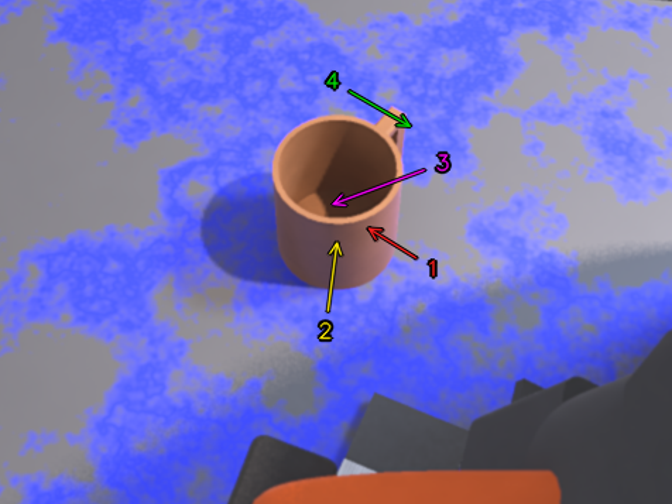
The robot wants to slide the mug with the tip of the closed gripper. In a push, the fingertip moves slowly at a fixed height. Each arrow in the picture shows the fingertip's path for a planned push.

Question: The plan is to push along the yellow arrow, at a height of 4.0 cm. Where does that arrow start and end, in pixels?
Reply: From (327, 311) to (336, 243)

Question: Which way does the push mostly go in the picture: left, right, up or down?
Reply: up

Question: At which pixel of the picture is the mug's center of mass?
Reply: (342, 203)

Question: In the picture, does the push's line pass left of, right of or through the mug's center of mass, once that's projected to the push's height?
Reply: Through it

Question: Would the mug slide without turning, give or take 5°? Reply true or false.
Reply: true
